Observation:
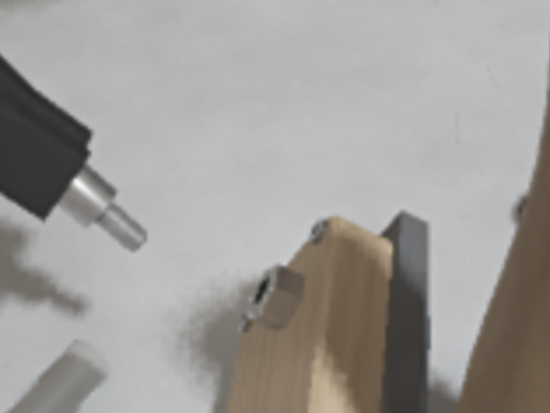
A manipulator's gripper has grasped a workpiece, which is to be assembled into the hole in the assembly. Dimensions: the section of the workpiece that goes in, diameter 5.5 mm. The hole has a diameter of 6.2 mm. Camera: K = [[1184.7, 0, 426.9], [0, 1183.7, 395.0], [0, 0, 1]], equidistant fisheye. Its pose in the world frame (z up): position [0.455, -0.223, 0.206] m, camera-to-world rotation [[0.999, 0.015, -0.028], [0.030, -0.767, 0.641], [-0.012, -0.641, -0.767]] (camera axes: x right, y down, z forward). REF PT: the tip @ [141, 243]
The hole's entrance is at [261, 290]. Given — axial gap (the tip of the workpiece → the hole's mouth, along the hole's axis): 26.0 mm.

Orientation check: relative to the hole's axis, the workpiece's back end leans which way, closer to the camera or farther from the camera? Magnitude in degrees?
Unclear from this view: probably between 24.0° closer and 8.0° farther. A closer look or another angle would help.
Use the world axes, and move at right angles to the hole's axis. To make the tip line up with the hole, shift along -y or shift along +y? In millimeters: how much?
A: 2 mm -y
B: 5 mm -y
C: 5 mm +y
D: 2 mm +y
A
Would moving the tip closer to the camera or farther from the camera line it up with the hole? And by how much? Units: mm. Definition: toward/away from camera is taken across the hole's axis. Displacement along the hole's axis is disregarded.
Hard to tell from this view: probably between 11 mm closer and 1 mm farther. A closer look or another angle would help.
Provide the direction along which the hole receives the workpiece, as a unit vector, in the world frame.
[0.83, 0.00, -0.56]
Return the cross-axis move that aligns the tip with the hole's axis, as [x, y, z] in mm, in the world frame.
[2.2, -1.9, 3.2]
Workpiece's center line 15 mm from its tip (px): [86, 196]
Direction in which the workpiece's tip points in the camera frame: [0.67, 0.59, 0.44]
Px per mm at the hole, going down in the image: 4.9
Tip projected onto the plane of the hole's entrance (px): [254, 295]
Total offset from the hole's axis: 4 mm
